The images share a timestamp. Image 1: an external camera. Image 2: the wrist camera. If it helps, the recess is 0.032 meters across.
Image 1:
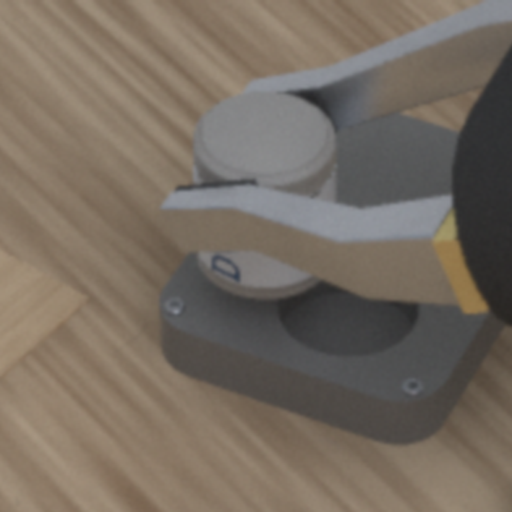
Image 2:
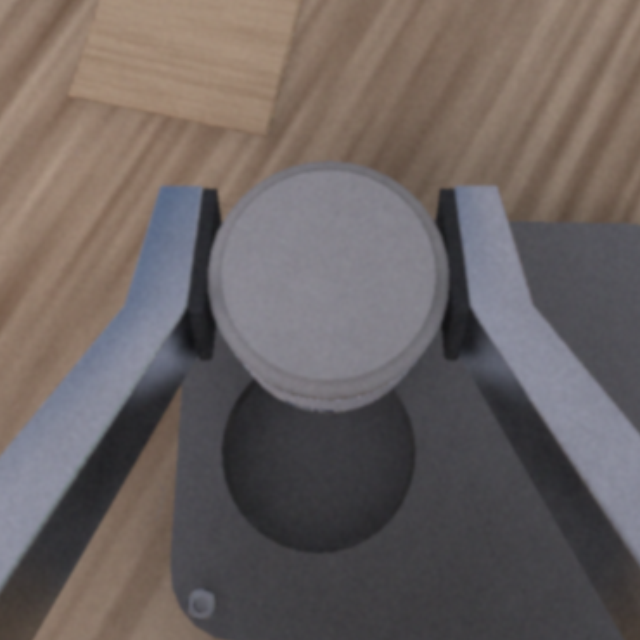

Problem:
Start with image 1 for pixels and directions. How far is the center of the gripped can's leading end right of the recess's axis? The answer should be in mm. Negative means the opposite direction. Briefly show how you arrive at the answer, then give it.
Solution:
Lower end at (265, 258), recess at (347, 306)
Gap along the axis ≈ 5.1 mm
Pushed straight in, it lands at (265, 275)
Its miss has a component of 82.5 px left
Scale that way ≈ 4.45 px/mm
Offset = 82.5 / 4.45 = 18.5 mm
So: -18.5
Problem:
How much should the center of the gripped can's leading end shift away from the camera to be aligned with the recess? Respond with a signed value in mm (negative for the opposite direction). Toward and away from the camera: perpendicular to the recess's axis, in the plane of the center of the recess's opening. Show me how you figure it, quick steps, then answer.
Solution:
Lower end at (265, 258), recess at (347, 306)
Gap along the axis ≈ 5.1 mm
Pushed straight in, it lands at (265, 275)
Its miss has a component of 30.5 px away from the camera
Scale that way ≈ 3.06 px/mm
Offset = 30.5 / 3.06 = 10.0 mm
So: -10.0
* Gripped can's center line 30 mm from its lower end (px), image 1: (264, 154)
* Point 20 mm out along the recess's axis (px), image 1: (349, 239)
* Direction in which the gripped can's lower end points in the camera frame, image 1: [-0.03, 0.61, 0.79]
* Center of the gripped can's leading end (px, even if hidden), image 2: (328, 318)
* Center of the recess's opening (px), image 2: (318, 450)
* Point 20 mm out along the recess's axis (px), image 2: (317, 447)
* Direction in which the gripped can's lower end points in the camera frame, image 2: [0.00, 0.27, 0.96]
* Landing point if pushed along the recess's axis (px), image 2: (328, 323)
